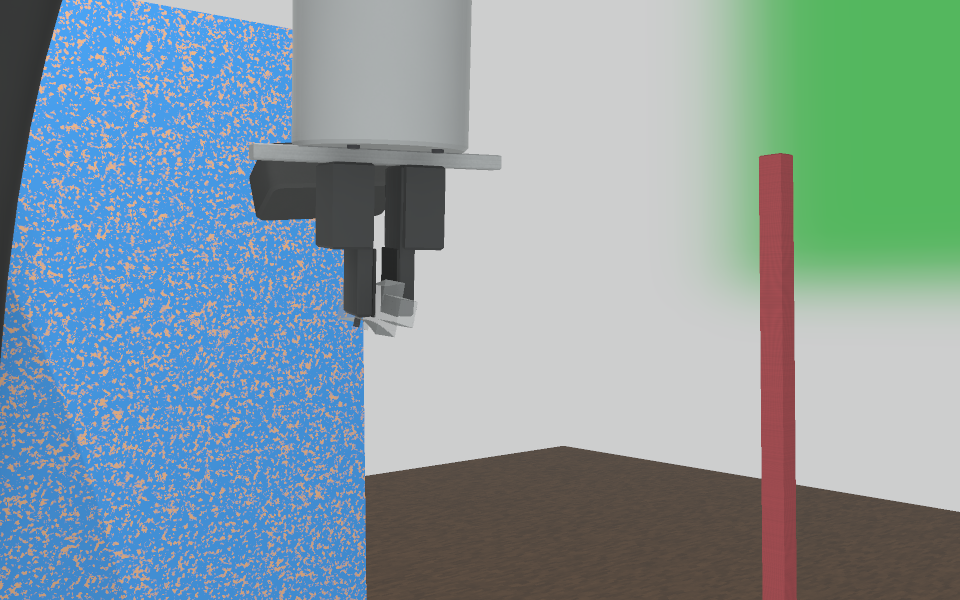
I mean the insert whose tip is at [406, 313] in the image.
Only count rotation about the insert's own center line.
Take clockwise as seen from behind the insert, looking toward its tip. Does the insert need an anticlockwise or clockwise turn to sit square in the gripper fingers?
clockwise
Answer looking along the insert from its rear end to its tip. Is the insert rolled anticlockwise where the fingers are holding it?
yes
